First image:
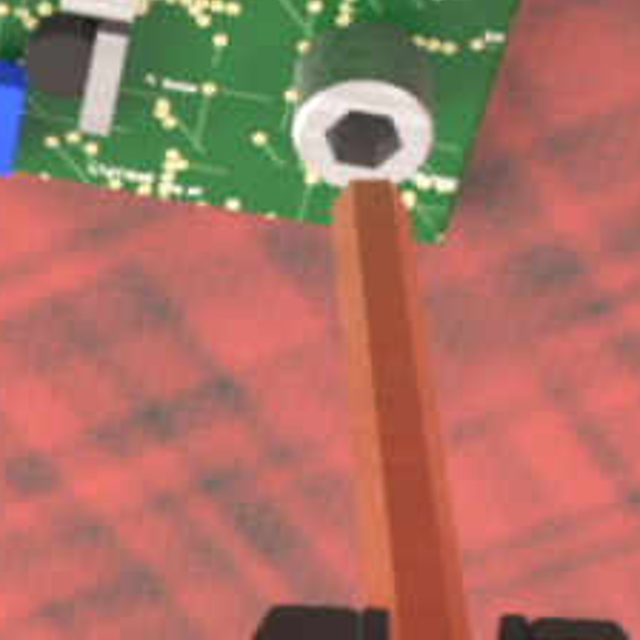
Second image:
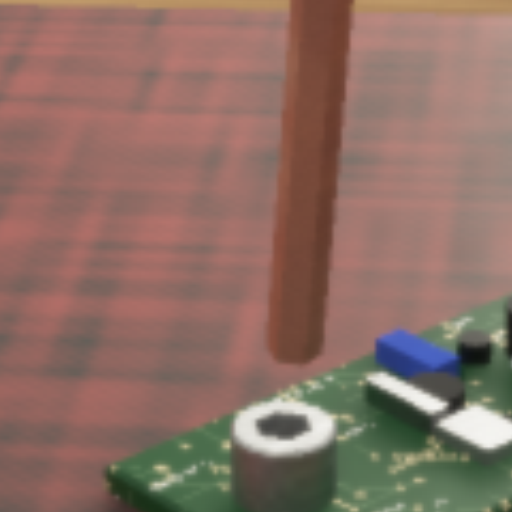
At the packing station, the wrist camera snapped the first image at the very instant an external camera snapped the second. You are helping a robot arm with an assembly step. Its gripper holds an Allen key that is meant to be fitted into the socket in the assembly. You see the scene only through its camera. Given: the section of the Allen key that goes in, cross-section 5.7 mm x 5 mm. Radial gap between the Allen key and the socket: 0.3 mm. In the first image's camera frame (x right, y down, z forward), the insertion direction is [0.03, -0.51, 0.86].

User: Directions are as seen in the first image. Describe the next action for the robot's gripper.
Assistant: Tilt the Allen key's tail end 3.9 degrees left and 7.7 degrees away from the camera, pivoting on its tip. Roll it 9.4 degrees clockwise, as seen from its tail end. Move the Allen key 1.7 mm away from the camera. Then slide it straight in.
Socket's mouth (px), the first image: (363, 139)
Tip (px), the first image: (368, 204)
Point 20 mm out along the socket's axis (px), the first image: (362, 327)
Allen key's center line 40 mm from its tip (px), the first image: (416, 610)
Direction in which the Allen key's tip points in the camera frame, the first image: [-0.04, -0.39, 0.92]
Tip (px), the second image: (293, 352)
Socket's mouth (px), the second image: (283, 425)
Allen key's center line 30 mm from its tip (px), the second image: (314, 93)
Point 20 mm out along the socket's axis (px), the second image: (282, 251)
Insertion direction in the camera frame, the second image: [0.04, 0.86, 0.51]
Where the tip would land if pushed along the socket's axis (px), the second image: (294, 432)
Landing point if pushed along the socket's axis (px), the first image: (368, 122)
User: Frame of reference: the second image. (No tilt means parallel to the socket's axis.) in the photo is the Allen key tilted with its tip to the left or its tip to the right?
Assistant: left
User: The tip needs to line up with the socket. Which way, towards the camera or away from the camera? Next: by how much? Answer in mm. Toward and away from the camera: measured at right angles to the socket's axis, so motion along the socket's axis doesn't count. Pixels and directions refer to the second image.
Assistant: Away, 1.3 mm
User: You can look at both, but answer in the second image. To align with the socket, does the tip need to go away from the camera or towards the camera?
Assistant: Away
